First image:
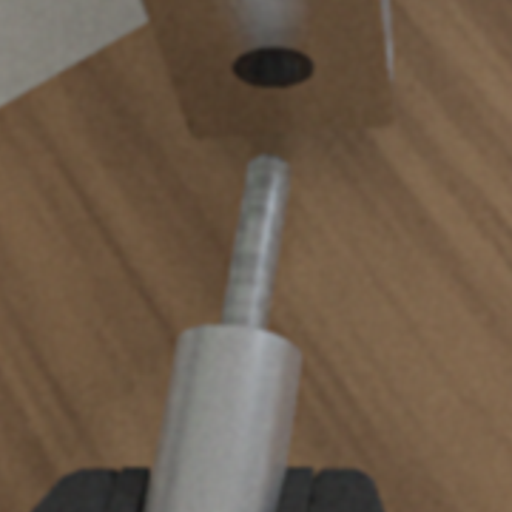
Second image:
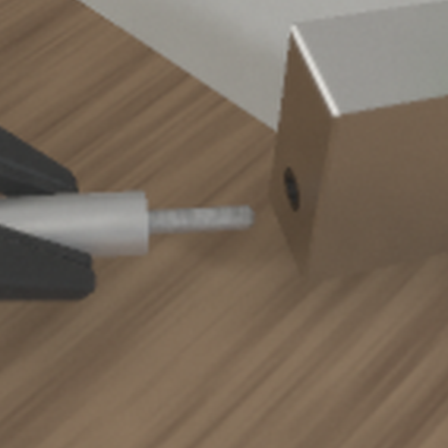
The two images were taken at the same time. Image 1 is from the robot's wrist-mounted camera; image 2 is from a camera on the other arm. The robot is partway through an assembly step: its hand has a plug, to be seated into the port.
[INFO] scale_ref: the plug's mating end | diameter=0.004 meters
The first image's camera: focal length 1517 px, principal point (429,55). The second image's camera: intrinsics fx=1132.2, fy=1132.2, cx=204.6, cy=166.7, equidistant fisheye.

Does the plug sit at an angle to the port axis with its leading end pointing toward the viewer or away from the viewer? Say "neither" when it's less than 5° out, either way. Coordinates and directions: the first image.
neither

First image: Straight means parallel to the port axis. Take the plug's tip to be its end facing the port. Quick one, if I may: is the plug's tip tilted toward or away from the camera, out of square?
Away

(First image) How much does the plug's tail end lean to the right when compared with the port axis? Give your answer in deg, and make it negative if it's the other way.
-8

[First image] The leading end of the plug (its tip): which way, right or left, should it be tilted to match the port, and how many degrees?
Left, 8°

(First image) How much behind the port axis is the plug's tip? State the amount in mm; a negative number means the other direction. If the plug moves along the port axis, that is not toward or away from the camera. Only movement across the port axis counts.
6.8

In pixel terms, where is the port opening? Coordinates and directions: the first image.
(273,67)

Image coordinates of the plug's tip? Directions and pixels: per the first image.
(271,162)

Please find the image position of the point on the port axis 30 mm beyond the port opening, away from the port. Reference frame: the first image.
(273,398)

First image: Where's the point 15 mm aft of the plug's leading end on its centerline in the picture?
(245,317)

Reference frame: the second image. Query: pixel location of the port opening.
(292,189)

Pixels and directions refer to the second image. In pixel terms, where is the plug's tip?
(252,217)

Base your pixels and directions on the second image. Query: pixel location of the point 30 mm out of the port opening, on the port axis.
(112,224)

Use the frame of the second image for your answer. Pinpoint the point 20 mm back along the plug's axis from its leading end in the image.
(132,223)

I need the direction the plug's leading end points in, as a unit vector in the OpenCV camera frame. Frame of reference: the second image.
[0.99, -0.04, 0.16]

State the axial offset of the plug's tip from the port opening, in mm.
6.0

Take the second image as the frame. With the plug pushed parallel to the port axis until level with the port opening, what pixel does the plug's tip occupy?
(285,210)

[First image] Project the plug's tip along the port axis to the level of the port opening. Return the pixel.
(271,104)

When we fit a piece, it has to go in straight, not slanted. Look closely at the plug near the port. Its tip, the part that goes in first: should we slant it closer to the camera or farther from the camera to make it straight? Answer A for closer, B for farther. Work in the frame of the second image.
B

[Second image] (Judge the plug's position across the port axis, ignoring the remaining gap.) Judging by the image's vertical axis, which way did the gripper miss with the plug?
Down

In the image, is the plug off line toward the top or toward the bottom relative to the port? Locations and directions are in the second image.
Toward the bottom
